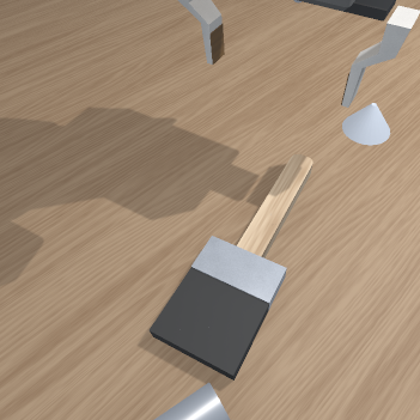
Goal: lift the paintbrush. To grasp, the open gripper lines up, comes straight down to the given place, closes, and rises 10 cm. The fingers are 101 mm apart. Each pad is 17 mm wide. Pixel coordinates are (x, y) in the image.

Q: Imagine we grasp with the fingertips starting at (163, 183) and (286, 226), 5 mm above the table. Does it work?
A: Yes.
